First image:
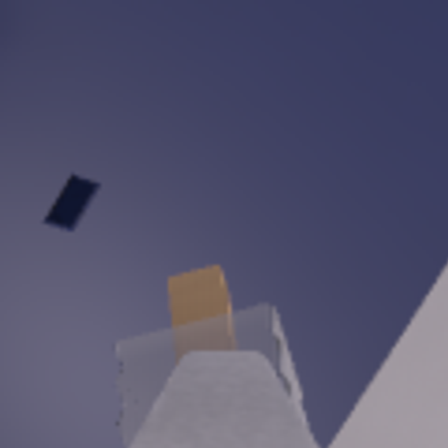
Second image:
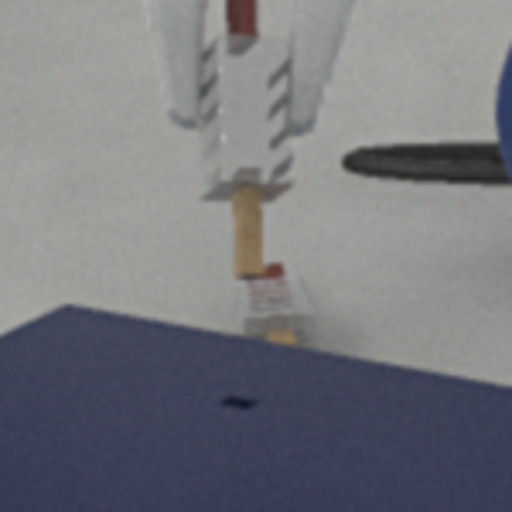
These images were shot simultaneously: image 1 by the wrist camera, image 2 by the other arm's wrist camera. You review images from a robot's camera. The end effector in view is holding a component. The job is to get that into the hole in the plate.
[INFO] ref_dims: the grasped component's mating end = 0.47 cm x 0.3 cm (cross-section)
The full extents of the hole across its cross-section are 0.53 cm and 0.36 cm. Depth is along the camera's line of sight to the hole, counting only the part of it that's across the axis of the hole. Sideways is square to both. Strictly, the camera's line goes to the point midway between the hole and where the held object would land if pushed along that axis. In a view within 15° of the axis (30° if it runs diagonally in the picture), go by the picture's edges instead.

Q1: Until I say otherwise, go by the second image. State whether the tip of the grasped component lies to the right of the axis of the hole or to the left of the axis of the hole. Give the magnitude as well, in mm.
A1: right, 2.6 mm

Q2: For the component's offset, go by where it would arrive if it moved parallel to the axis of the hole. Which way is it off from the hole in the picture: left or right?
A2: Right
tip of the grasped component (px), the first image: (197, 283)
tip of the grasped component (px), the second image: (249, 277)

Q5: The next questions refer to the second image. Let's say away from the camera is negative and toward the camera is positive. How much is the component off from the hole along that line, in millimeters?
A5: +2.0 mm
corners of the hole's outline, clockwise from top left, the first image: (72, 176), (98, 185), (72, 230), (45, 221)
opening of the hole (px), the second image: (238, 401)
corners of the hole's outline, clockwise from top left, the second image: (216, 403), (230, 394), (260, 400), (246, 409)
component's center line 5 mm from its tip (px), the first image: (202, 318)
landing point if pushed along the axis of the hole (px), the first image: (89, 176)
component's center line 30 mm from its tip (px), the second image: (243, 70)
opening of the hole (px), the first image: (72, 203)

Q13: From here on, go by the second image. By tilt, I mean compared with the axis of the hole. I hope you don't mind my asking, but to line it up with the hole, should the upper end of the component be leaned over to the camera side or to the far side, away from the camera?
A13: Camera side

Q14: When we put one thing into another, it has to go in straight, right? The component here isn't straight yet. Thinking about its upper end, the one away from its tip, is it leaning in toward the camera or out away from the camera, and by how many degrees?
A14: Out away from the camera, 28 degrees.
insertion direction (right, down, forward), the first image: [-0.55, -0.33, 0.77]
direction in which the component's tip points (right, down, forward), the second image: [0.04, 0.99, -0.15]
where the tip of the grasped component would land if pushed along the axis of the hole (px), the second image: (256, 406)
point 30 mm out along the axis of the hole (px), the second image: (226, 203)

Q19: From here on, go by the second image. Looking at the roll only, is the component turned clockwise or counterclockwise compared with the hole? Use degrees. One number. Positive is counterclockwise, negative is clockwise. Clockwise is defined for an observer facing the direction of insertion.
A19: -39
